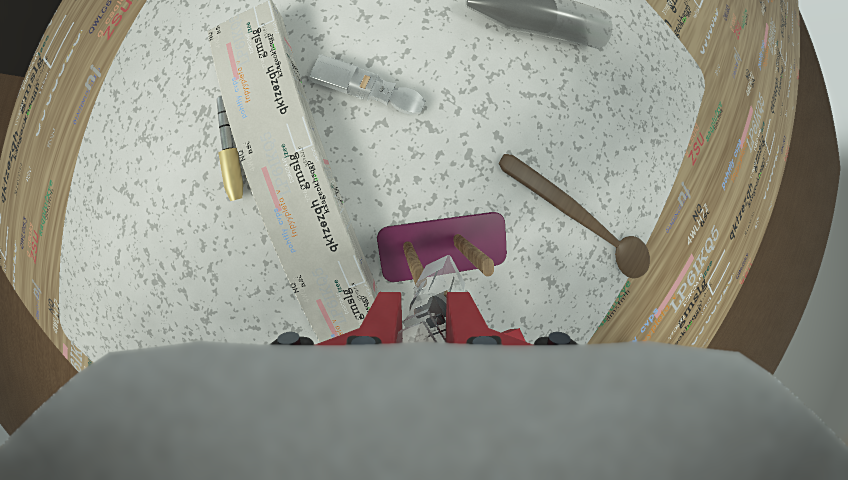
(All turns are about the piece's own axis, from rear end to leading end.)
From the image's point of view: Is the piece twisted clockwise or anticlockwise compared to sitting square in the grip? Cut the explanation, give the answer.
anticlockwise

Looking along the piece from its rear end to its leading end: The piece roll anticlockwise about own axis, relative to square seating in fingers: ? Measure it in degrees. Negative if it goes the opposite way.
29

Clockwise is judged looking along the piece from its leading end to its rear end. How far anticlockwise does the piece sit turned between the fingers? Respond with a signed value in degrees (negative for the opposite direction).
-29
